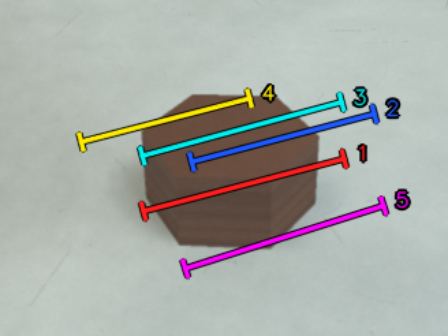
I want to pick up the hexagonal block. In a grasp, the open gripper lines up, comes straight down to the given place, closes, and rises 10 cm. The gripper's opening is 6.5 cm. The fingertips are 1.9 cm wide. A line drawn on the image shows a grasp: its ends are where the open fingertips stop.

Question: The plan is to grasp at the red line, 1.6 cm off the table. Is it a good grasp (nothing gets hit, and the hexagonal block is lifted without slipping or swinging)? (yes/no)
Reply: yes
